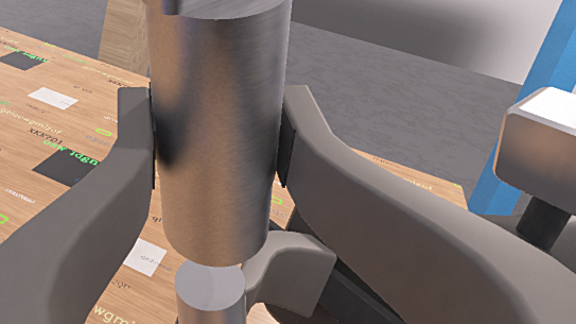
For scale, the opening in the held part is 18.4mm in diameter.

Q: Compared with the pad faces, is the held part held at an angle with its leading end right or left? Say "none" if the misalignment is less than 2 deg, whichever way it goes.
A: Right
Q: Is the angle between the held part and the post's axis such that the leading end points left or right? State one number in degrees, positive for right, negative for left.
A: -2.6
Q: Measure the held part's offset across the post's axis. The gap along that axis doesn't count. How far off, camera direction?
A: 1.7 mm too close to the camera.
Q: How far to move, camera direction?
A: 1.7 mm away from the camera.
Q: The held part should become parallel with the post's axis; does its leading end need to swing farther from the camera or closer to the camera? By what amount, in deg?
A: 7.5 deg closer
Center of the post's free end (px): (209, 280)
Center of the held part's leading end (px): (214, 222)
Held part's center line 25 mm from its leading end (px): (215, 142)
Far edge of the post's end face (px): (207, 253)
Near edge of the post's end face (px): (211, 310)
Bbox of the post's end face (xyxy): [174, 253, 245, 310]
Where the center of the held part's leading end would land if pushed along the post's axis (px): (218, 286)
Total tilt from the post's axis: 8.0 deg
